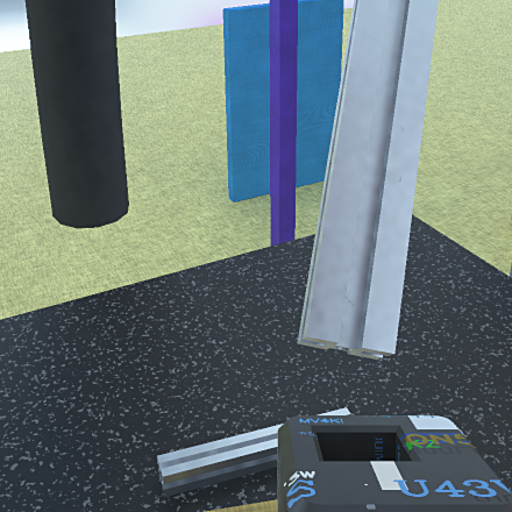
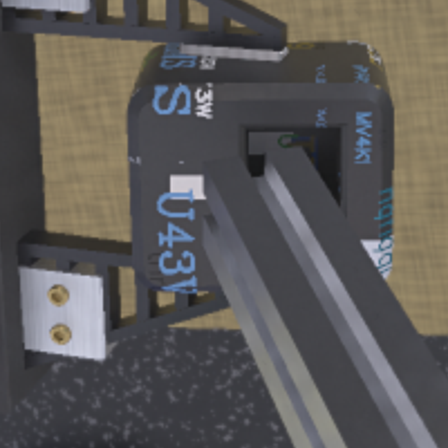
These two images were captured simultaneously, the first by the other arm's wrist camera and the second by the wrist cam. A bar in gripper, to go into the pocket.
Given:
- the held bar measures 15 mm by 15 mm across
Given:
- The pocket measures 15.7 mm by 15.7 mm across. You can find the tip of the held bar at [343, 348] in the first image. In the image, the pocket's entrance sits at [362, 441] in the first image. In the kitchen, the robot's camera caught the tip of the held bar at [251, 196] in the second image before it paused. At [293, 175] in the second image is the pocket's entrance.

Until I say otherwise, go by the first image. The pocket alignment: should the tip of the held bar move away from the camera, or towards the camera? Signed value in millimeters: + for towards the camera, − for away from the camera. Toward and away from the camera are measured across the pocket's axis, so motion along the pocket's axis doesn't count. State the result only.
-6.8
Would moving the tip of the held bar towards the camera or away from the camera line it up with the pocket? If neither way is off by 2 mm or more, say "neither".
away
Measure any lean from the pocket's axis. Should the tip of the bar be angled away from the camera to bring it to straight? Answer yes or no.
yes
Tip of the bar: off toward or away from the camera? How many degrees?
Toward, 20°
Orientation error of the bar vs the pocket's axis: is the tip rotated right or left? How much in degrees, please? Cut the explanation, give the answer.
8 deg left
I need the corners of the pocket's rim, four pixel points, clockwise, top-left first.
[315, 426], [395, 426], [414, 458], [324, 458]
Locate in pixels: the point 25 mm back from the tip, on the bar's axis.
[362, 214]
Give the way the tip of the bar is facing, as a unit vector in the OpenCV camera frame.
[-0.19, 0.93, -0.31]
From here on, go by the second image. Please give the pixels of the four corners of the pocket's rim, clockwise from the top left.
[244, 130], [341, 129], [341, 219], [246, 220]
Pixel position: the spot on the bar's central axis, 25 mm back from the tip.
[306, 297]
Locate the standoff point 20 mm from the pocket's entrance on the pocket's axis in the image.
[294, 226]
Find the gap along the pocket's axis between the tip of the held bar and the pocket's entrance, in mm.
18.9
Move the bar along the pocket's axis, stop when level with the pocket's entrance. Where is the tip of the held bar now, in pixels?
[254, 150]
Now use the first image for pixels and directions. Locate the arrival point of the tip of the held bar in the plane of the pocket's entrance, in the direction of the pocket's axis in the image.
[343, 455]
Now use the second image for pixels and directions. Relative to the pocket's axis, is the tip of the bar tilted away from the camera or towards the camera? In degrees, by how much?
11 deg towards
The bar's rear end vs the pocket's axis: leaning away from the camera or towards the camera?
away
